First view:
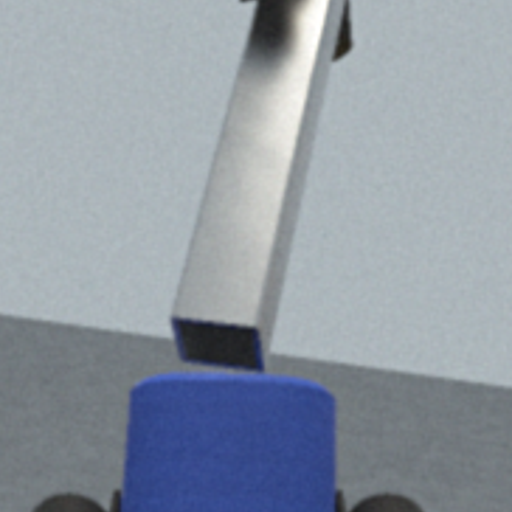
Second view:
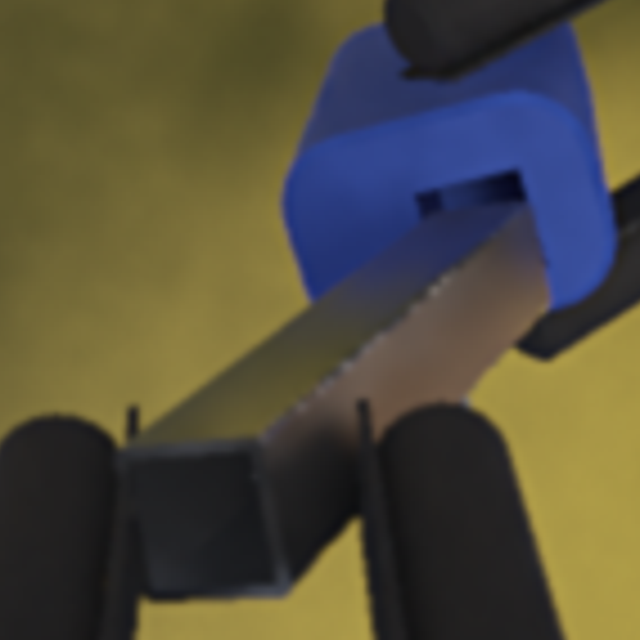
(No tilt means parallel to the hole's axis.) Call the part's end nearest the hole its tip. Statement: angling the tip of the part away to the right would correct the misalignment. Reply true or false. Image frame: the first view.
true

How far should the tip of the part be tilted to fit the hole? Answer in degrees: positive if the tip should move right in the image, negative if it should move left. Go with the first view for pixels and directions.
+9.3°

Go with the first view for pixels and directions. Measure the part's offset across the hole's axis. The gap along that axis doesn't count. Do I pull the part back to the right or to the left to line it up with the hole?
right

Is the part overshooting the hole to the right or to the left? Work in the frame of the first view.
left

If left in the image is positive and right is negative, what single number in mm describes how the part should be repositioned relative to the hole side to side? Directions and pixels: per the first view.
-0.9 mm

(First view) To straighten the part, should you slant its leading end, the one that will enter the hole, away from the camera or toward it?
away

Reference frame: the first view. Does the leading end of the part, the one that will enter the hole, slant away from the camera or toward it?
toward

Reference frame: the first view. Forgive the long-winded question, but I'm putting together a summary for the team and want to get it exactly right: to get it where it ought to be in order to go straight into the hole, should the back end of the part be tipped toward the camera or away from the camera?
Toward
